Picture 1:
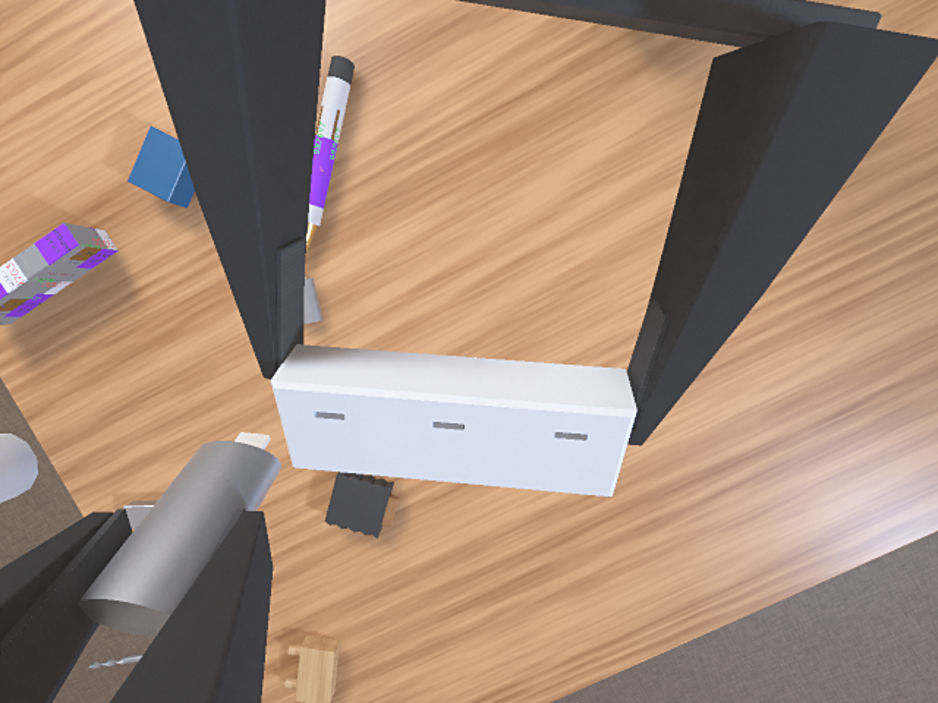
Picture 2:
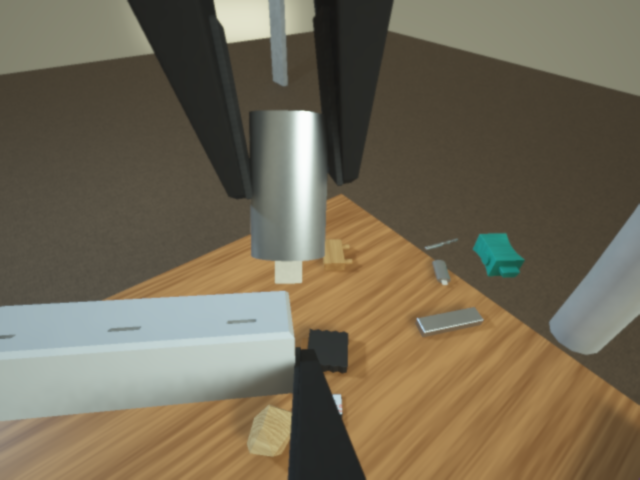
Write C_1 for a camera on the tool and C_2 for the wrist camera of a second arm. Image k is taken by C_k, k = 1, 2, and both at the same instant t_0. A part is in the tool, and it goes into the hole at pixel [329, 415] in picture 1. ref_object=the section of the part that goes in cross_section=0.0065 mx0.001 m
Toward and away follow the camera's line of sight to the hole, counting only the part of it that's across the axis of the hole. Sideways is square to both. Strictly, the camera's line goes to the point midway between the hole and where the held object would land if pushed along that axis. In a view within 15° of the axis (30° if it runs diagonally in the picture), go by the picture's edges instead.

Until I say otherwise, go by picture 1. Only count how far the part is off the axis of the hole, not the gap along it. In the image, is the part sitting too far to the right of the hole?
No
